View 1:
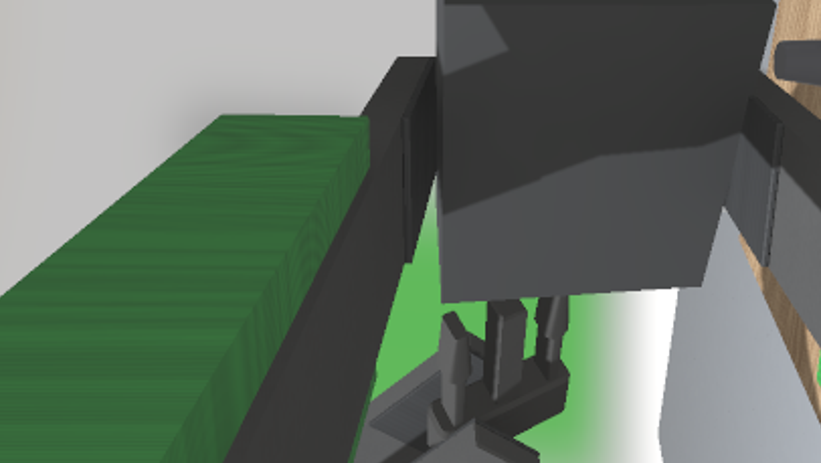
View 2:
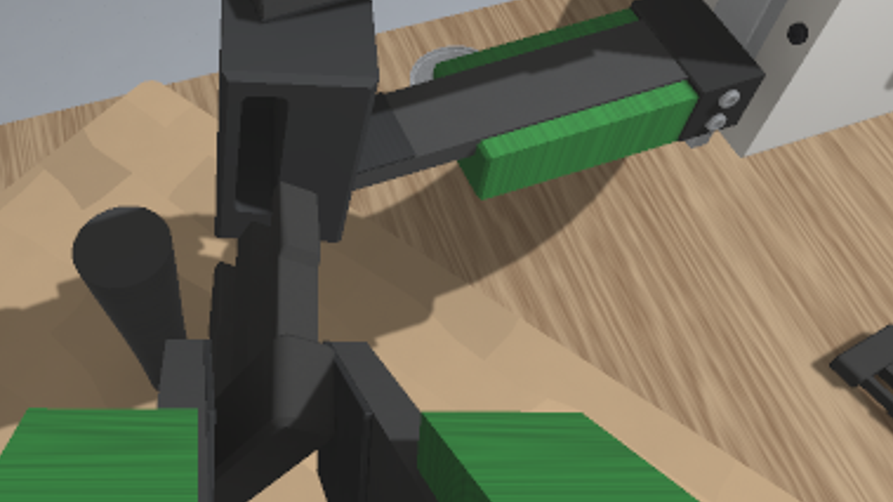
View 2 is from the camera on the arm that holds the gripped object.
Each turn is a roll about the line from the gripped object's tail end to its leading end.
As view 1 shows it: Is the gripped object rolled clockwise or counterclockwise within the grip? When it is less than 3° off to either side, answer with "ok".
Counterclockwise
